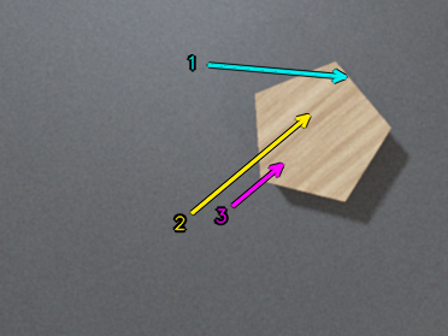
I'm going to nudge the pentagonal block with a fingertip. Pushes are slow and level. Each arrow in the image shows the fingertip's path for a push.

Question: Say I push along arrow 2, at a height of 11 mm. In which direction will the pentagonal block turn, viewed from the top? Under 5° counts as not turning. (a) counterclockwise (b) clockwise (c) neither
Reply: b
